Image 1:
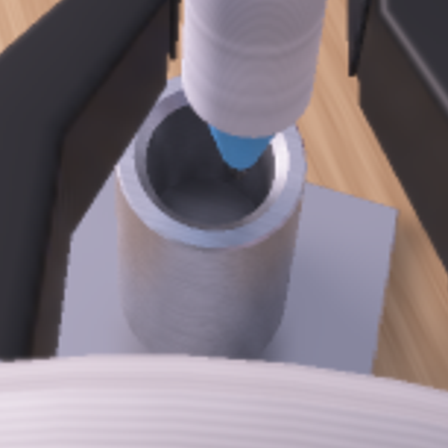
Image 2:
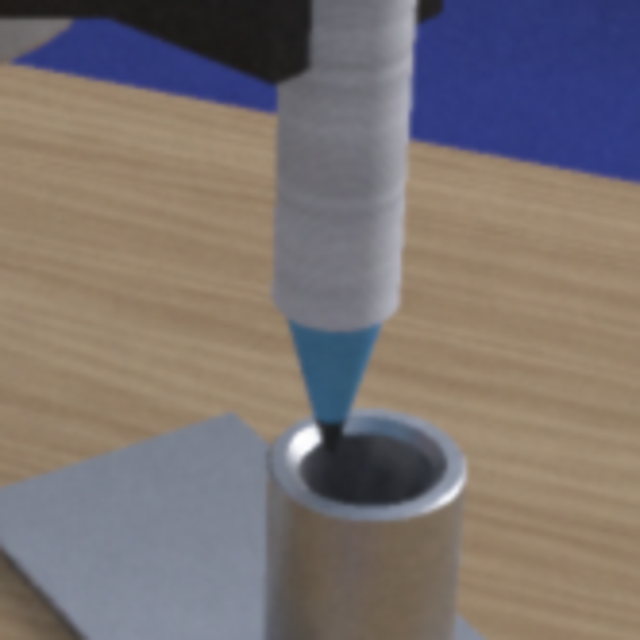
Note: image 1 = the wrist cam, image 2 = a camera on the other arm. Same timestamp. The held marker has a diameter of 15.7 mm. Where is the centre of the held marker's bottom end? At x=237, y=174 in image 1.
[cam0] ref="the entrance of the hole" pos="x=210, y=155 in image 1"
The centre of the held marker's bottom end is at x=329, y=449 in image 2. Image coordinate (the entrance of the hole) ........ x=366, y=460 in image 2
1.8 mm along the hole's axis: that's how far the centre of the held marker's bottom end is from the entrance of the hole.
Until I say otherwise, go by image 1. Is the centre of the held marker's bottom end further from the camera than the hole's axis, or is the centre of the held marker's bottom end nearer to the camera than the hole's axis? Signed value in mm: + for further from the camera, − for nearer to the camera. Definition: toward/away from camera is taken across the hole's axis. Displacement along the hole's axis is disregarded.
-3.1
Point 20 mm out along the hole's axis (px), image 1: x=216, y=72
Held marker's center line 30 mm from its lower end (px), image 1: x=250, y=43
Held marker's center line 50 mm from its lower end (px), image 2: x=343, y=105
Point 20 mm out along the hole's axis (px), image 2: x=372, y=329
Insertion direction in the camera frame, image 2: [0.03, 0.85, 0.53]
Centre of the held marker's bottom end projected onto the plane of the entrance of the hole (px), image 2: x=329, y=460
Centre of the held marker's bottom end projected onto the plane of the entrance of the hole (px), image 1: x=236, y=181
